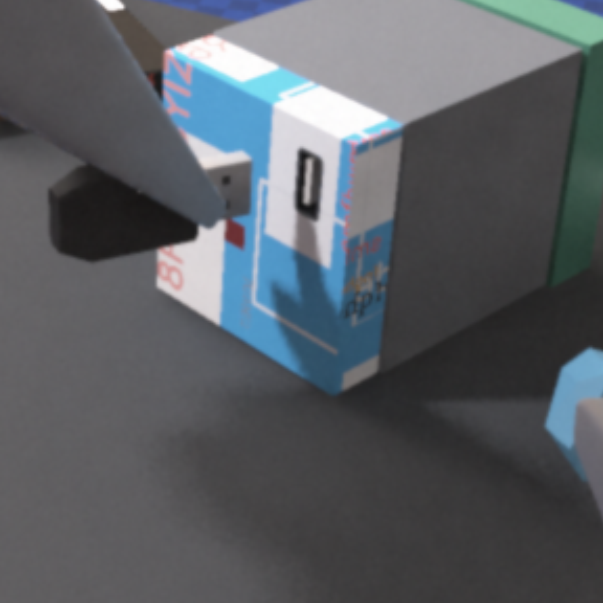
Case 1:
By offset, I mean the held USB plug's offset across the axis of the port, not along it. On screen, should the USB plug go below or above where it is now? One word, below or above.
below
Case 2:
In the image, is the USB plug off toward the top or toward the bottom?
Top
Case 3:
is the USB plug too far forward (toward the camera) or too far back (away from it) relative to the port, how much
too far back, 6 mm
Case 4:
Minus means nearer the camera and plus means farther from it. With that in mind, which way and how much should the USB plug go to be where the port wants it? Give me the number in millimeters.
-6 mm
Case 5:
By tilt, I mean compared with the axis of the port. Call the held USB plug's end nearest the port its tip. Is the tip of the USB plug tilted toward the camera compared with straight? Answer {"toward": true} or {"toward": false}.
{"toward": true}
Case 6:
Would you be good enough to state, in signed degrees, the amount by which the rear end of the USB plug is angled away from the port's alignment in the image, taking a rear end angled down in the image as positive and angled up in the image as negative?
-11°
